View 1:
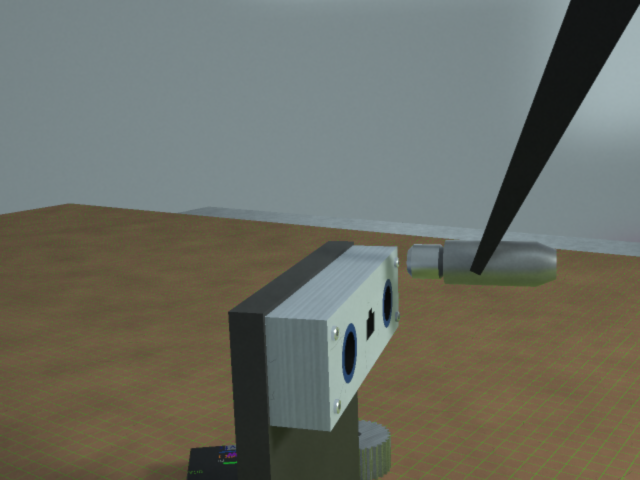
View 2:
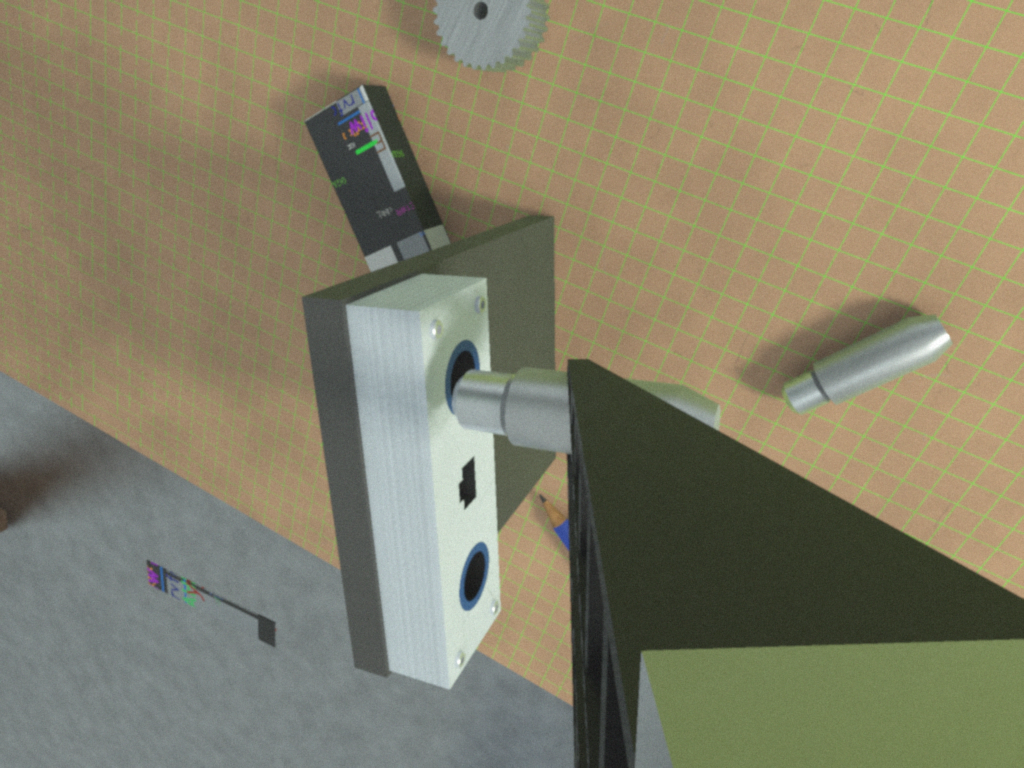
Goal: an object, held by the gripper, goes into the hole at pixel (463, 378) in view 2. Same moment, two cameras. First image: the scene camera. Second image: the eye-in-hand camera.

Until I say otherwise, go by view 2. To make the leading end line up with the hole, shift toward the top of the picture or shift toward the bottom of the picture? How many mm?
Up, 4.6 mm
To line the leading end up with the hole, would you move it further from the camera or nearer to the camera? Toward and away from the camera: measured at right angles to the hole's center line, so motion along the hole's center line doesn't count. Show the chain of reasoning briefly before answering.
View 2: leading end at (462, 398), hole at (463, 378)
View 1: leading end at (408, 261), hole at (387, 303)
Let g be the gap along the axis, d the offset away from view 2's camera, and s the offset downward in view 2
s ≈ 4.6 mm
In view 2 it looks 0.3 mm out along the axis: 0.9 g + 0.44 d - 0.01 s = 0.3
In view 1 it looks -16.3 mm across the axis (down is positive): 0.99 d - 0.13 s = -16.3
Solving: g = 8.1 mm, d = -15.9 mm
So: Further
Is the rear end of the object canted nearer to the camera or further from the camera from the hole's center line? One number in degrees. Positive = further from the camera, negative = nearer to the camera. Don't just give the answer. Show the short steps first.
If it were straight, the object would be seen about 64° from end-on
It's seen about 64° from end-on
Its rear end leans 64 - 64 = 0°
So: 0
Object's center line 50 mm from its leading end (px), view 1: (545, 264)
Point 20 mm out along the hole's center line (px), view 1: (439, 305)
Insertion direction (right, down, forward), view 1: [-0.96, -0.02, 0.29]
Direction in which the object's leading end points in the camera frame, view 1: [-0.96, -0.01, 0.28]
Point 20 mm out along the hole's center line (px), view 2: (539, 387)
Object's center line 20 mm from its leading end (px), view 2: (547, 409)
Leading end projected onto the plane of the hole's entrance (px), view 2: (429, 393)
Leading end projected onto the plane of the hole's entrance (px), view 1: (387, 260)
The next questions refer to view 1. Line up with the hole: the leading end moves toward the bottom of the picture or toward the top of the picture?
Down
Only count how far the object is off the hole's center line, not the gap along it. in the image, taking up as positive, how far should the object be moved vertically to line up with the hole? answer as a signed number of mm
-16.4 mm
